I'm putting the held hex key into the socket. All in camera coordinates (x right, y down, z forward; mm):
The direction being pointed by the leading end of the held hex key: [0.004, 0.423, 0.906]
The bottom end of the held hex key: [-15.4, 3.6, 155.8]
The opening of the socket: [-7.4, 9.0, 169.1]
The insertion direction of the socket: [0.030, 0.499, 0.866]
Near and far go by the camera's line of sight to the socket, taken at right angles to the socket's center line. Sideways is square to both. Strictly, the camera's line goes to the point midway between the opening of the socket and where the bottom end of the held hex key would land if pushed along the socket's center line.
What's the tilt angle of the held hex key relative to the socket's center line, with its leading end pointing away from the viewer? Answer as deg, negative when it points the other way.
5
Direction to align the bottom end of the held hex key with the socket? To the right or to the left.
Right
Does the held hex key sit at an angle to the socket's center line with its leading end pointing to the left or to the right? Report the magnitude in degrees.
0 degrees
